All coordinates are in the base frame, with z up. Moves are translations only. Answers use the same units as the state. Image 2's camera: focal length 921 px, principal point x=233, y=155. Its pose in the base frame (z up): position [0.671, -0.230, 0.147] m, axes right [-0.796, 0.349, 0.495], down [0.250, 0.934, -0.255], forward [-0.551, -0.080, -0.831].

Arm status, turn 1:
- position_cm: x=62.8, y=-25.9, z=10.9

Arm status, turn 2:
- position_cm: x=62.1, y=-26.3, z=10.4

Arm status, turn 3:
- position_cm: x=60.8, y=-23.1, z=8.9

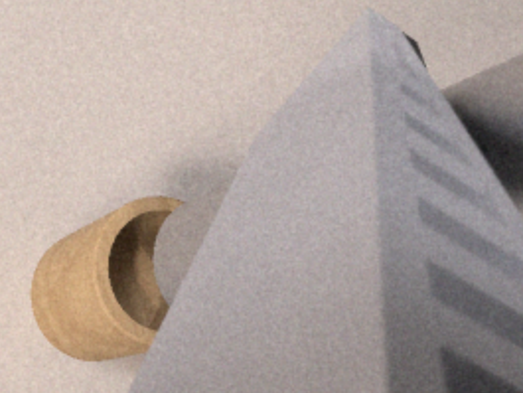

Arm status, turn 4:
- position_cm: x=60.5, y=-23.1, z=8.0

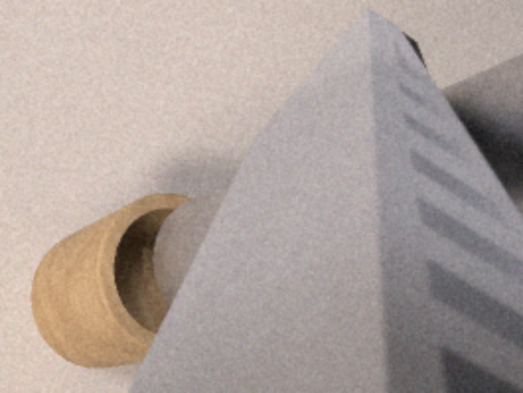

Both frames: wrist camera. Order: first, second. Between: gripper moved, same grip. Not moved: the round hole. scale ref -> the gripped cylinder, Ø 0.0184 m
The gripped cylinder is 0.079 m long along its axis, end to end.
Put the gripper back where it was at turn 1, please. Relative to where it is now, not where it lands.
x=2.3, y=-2.8, z=2.9
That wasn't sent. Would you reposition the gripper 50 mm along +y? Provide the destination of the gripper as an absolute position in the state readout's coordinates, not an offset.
x=60.5, y=-18.1, z=8.0
